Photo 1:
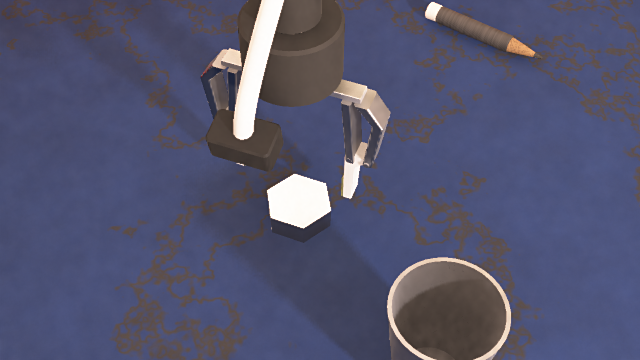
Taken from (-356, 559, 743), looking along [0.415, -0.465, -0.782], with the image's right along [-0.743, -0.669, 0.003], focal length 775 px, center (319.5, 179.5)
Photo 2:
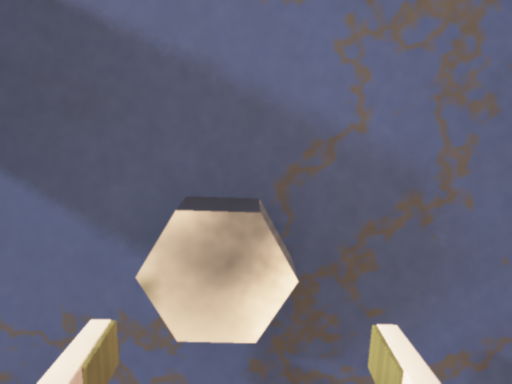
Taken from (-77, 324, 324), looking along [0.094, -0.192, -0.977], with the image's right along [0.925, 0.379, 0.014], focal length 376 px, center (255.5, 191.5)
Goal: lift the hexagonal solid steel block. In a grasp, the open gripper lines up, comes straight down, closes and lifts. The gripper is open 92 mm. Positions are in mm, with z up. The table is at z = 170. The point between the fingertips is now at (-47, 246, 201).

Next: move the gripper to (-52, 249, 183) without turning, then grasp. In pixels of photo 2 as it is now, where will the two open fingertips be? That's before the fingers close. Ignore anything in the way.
(124, 304) and (348, 309)

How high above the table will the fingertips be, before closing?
13 mm

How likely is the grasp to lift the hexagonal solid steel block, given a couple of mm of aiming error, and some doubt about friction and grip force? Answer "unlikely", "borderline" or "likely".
borderline

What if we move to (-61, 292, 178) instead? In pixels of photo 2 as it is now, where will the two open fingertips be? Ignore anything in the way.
(141, 198) and (371, 203)

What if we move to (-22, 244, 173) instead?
(193, 324) and (398, 328)

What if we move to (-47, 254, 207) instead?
(119, 331) and (384, 336)
